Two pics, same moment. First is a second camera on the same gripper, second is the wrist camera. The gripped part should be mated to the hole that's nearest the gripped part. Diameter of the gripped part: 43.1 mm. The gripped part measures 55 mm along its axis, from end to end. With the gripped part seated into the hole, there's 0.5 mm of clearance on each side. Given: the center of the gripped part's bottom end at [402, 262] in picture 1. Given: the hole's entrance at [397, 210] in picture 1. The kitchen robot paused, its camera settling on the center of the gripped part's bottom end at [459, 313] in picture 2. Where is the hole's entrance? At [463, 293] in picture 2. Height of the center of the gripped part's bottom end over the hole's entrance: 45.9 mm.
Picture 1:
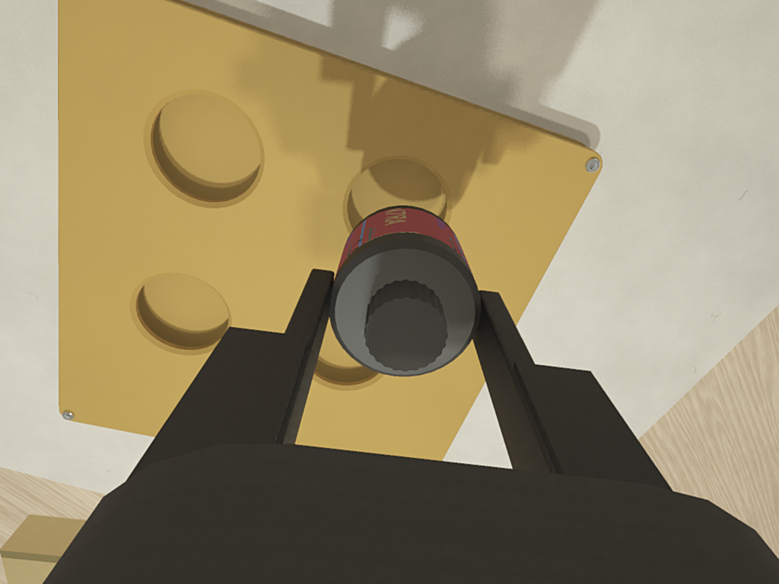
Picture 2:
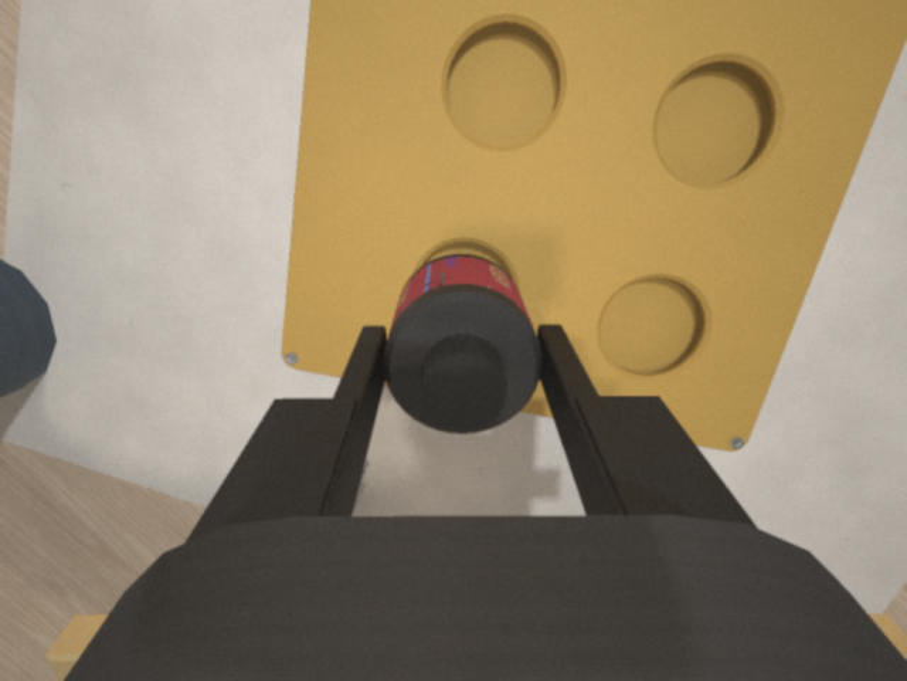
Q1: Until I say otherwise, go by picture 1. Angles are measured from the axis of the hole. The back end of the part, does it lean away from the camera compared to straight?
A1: No
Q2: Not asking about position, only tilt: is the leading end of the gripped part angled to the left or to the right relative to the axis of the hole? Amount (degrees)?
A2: Right, 1°
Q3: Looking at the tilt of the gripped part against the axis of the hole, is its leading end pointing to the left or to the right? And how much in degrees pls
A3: Right, 1°
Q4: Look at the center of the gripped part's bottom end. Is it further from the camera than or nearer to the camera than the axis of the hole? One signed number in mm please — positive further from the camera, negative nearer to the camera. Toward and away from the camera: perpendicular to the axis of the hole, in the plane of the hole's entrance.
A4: +3
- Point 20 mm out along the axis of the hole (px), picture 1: [399, 228]
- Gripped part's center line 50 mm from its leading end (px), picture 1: [405, 326]
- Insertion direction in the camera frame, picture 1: [-0.03, -0.50, 0.86]
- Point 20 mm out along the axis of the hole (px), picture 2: [462, 304]
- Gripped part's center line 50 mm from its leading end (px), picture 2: [463, 382]
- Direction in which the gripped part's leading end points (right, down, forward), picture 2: [0.01, -0.39, 0.92]
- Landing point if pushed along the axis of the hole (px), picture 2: [464, 287]
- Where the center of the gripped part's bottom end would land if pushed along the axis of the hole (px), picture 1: [396, 216]
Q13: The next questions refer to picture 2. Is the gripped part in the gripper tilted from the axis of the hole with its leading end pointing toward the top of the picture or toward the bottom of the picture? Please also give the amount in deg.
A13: Up, 6°
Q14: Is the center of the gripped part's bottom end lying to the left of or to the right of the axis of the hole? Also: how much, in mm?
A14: 0 mm
